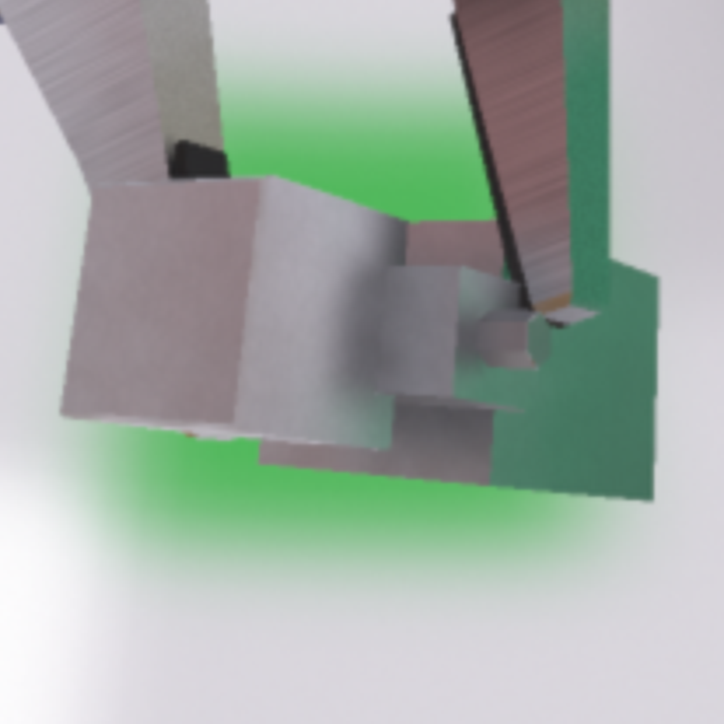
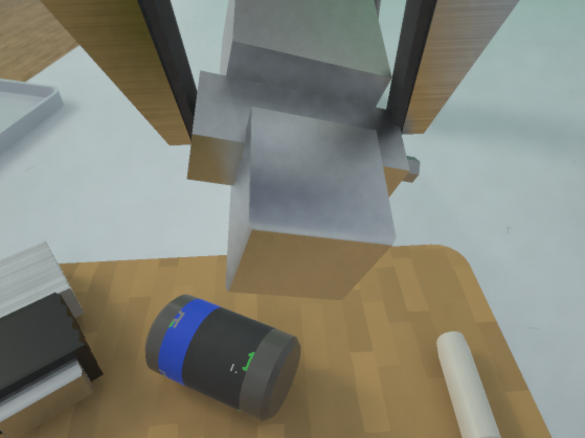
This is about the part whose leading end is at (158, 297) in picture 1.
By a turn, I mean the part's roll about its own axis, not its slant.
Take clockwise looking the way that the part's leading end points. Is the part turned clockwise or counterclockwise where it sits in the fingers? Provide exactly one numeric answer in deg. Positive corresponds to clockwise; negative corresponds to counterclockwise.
-18
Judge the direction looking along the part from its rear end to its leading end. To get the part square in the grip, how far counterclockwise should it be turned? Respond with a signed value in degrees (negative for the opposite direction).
-18
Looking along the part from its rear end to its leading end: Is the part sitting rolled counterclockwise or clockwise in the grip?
Counterclockwise
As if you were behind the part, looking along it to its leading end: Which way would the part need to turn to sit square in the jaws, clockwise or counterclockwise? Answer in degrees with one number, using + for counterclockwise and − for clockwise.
-18
